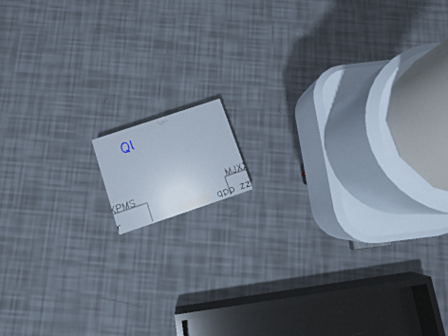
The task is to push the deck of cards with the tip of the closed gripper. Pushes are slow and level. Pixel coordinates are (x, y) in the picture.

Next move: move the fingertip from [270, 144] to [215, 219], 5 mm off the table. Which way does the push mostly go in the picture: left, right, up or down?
down

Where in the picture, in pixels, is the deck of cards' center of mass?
[171, 165]

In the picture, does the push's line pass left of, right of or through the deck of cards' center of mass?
Right of it

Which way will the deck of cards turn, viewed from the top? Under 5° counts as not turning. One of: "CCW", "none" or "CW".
CW
